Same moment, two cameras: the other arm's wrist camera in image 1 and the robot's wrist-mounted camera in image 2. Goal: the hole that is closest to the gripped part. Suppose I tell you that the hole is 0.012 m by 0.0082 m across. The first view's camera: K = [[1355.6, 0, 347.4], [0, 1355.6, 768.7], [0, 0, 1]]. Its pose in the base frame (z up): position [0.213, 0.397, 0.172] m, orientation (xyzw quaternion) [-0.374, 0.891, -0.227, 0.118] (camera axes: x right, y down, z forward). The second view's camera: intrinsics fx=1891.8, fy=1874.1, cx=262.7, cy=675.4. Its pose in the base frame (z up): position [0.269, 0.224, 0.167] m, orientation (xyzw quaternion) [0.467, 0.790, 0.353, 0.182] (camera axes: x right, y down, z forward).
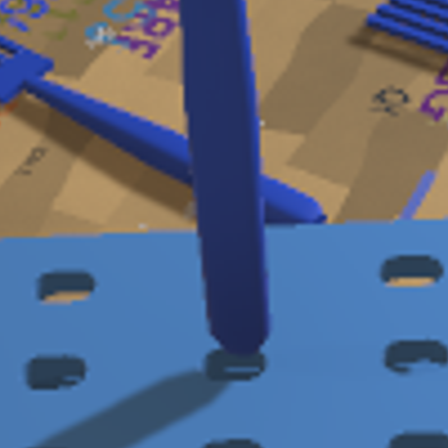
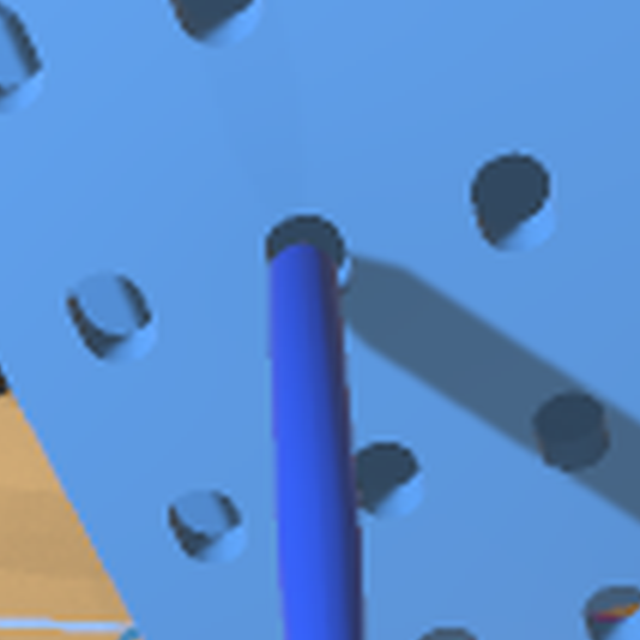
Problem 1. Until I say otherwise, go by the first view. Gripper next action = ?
Tilt the gripped part's rear end 2.6° to the left, pivoting on its leading end. Twist it 16.3° anticlockwise, as seen from its rear end. Move the gripped part 2 mm to the left. Then push it straight in.

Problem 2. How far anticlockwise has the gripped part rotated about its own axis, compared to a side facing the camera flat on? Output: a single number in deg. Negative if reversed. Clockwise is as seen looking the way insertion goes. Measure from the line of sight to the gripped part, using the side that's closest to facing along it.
-20.9
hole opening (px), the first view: (233, 364)
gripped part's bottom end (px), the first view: (240, 346)
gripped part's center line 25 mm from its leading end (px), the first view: (230, 225)
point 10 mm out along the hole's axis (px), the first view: (227, 320)
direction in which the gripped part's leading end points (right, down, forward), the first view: [0.00, 0.50, 0.86]
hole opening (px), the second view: (309, 262)
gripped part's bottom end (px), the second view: (302, 270)
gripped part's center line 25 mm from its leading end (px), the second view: (310, 414)
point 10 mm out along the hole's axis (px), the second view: (315, 318)
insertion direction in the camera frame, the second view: [-0.04, -0.73, 0.68]
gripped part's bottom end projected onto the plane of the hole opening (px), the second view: (300, 251)
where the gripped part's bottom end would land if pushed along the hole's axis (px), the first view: (242, 361)
